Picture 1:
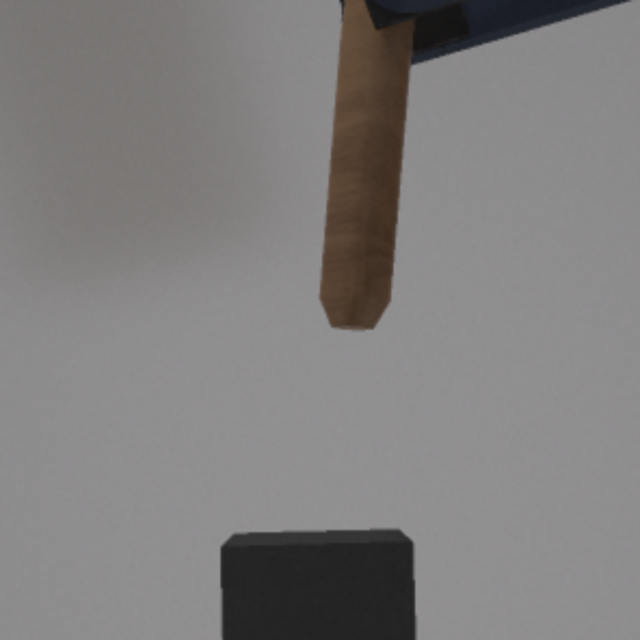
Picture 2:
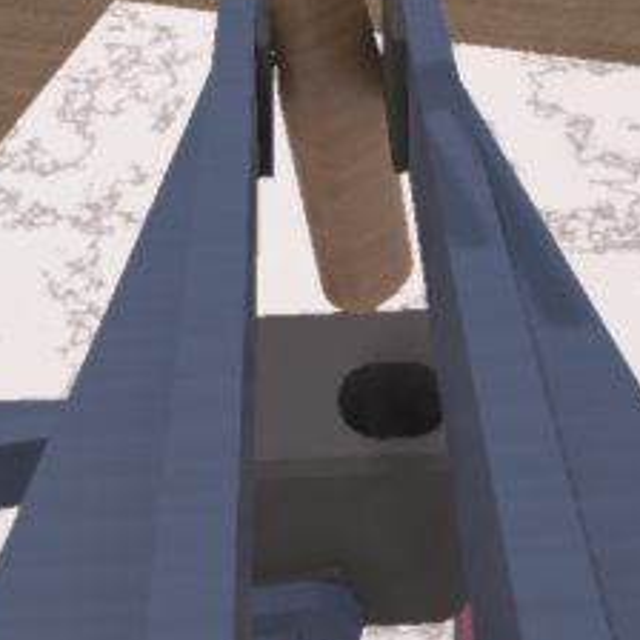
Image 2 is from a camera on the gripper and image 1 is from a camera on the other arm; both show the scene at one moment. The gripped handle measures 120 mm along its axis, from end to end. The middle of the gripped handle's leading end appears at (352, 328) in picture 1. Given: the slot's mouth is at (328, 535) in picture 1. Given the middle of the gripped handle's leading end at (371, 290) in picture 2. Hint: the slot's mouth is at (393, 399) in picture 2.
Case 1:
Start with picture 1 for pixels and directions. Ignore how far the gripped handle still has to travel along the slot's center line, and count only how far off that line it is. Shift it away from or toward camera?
Away

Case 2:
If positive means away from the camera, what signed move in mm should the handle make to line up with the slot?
+3.2 mm

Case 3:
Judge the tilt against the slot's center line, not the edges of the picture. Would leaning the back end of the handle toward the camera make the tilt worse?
Yes

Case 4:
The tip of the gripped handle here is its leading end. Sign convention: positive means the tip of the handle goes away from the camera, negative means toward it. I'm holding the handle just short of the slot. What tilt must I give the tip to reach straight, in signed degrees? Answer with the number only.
-6.1

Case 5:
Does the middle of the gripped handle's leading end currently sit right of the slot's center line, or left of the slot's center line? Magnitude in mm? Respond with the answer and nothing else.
4.1 mm right

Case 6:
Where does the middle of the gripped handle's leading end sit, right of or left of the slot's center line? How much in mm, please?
4.1 mm right

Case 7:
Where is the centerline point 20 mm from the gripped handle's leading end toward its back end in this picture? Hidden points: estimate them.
(364, 185)

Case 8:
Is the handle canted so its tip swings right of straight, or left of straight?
Left

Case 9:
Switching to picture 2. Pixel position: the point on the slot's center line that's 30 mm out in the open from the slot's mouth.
(397, 257)

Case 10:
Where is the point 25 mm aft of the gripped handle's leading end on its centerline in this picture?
(348, 172)

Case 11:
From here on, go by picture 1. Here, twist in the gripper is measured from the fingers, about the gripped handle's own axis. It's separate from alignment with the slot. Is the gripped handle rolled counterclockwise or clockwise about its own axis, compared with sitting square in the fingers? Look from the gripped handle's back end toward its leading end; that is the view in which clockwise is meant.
Counterclockwise

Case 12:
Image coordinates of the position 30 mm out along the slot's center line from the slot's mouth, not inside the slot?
(323, 326)

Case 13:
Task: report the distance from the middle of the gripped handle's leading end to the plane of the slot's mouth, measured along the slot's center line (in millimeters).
29.1

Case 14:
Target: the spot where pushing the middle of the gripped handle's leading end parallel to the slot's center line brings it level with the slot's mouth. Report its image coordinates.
(357, 533)

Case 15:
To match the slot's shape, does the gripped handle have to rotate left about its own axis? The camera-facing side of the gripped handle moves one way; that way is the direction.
Yes

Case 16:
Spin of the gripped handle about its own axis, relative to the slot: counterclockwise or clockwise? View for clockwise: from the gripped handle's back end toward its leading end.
Counterclockwise

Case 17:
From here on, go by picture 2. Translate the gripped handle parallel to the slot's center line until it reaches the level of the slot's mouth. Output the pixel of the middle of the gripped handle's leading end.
(369, 427)

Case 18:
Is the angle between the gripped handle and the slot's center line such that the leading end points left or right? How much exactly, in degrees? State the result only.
6.0° right

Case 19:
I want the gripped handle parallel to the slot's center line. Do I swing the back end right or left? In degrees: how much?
6.0° right
